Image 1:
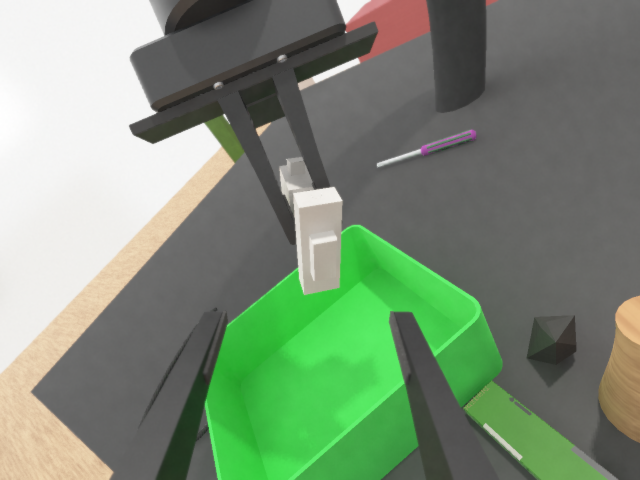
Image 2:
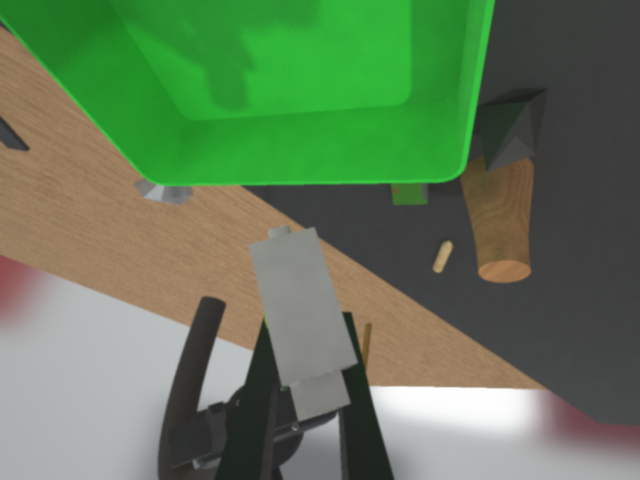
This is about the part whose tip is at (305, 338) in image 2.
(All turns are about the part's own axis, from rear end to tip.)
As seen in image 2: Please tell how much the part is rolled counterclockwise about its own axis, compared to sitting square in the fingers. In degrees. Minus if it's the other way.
16
